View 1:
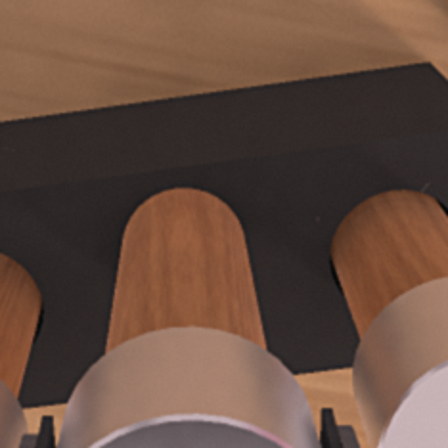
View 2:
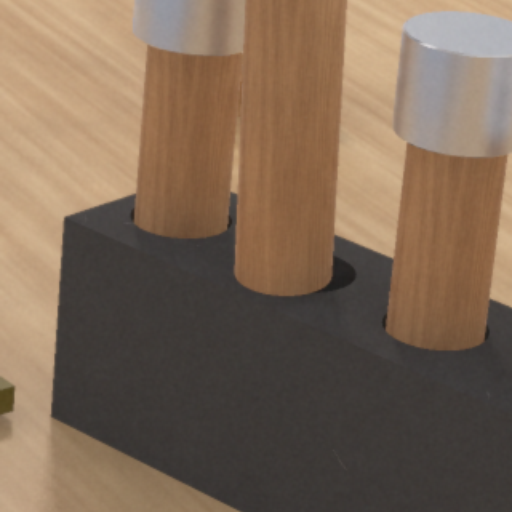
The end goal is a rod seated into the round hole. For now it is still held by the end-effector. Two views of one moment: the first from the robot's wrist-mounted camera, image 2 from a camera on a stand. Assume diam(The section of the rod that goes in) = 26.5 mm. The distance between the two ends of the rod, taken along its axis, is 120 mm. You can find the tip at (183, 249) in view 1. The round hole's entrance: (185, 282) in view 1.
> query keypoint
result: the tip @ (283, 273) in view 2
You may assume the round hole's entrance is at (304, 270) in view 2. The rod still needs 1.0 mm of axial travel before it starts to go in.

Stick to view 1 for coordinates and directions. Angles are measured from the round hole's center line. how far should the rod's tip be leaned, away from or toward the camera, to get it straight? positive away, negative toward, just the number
-3.7°

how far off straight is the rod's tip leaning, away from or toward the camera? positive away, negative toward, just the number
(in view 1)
+3.7°

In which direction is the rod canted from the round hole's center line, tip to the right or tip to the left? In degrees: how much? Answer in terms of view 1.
0.1 deg right

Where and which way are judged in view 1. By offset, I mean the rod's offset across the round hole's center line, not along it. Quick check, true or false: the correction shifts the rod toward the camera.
False

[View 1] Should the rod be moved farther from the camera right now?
Yes
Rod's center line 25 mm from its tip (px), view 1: (184, 286)
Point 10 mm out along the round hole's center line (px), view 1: (185, 300)
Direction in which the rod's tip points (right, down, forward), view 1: [-0.01, -0.44, 0.90]
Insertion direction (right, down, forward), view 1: [-0.01, -0.49, 0.87]
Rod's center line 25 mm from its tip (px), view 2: (287, 190)
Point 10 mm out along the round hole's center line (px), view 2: (307, 237)
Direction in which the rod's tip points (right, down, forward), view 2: [-0.09, 0.93, 0.37]
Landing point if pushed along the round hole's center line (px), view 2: (282, 277)
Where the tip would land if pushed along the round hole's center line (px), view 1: (183, 247)

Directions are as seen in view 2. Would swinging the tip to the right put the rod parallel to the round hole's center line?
No

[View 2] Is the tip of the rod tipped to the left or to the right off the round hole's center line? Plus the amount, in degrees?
2.5 deg right

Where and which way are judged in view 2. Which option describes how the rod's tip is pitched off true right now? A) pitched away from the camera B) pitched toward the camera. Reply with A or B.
A
